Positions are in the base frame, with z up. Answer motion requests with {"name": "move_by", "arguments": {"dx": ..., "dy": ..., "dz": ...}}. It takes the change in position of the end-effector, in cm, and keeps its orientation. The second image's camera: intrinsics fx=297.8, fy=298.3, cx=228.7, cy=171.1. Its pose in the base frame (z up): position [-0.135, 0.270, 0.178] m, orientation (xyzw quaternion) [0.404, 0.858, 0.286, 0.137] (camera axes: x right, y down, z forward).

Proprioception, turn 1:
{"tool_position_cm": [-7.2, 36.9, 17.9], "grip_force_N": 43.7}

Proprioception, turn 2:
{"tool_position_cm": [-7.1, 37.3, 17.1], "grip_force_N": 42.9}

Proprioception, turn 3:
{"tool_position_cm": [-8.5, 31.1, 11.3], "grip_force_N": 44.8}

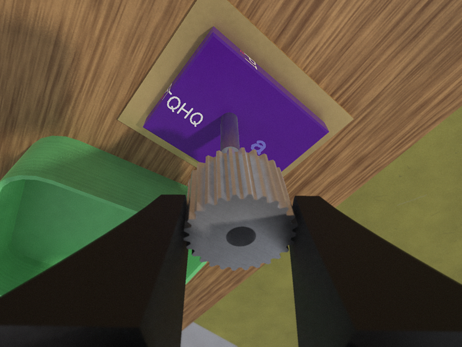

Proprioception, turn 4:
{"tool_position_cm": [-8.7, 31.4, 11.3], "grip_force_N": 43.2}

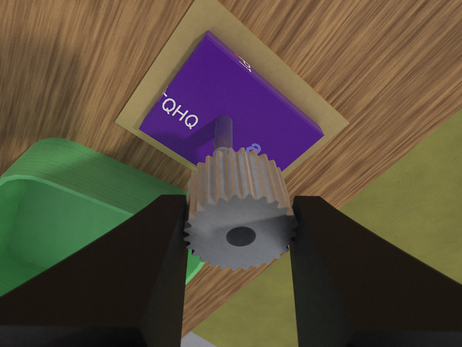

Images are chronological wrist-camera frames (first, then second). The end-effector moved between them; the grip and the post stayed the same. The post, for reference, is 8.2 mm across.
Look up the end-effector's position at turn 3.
[-8.5, 31.1, 11.3]
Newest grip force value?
43.2 N
